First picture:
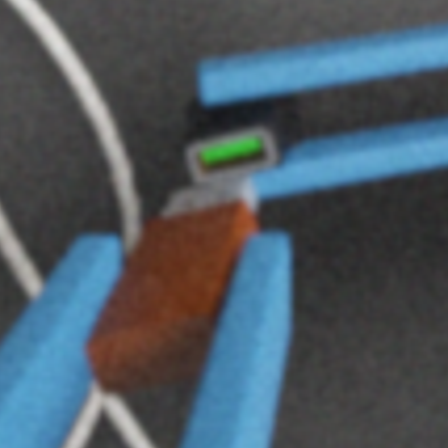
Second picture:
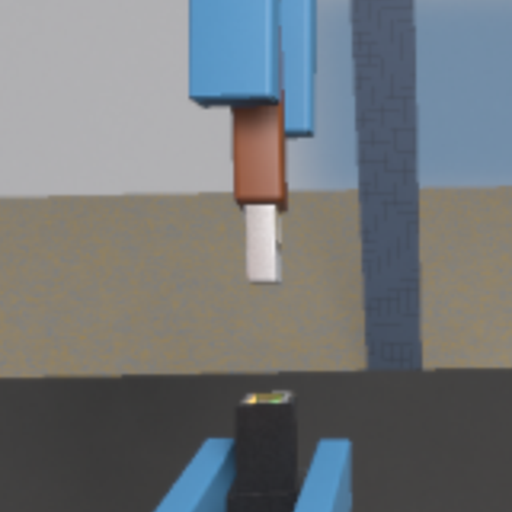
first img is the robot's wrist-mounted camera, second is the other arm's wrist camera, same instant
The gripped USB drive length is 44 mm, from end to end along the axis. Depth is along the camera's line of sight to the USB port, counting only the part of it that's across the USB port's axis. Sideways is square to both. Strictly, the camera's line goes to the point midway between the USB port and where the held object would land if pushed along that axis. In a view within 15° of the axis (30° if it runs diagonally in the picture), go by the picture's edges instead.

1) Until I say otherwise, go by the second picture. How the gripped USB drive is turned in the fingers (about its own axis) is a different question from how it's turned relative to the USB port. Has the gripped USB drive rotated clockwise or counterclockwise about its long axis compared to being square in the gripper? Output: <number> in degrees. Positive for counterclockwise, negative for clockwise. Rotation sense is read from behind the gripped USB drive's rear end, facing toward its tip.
13.7
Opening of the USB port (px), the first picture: [231, 156]
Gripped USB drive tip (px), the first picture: [215, 197]
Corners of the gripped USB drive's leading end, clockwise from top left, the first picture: [173, 193], [249, 174], [257, 201], [181, 219]
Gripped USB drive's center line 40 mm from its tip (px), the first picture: [162, 337]
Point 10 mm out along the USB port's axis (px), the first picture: [223, 178]
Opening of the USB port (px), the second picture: [267, 397]
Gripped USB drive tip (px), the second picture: [265, 283]
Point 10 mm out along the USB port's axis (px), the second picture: [265, 334]
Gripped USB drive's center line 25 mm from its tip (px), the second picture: [260, 127]
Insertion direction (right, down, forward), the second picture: [0.03, 1.00, -0.03]
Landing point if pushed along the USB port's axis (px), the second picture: [268, 397]
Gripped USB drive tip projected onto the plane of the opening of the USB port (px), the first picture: [231, 155]
